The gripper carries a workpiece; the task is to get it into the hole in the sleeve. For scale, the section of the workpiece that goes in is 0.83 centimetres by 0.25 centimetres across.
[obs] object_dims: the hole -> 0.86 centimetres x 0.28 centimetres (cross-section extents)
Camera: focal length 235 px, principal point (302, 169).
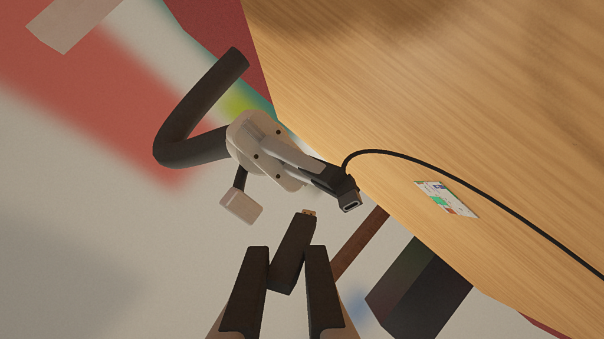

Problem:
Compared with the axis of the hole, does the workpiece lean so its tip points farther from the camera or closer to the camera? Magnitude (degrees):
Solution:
11° farther
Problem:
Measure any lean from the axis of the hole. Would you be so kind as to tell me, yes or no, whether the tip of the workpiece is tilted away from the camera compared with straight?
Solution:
Yes
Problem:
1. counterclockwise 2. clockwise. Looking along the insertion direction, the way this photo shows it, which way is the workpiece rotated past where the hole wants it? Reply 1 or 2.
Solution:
2
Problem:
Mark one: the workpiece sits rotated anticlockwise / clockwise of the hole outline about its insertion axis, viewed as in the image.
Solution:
clockwise
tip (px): (309, 211)
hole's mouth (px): (351, 206)
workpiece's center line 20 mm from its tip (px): (299, 236)
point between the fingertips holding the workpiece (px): (287, 258)
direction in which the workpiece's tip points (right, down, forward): [0.28, -0.46, 0.84]
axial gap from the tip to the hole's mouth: 2.7 mm
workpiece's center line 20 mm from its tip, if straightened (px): (311, 240)
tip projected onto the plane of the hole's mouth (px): (309, 208)
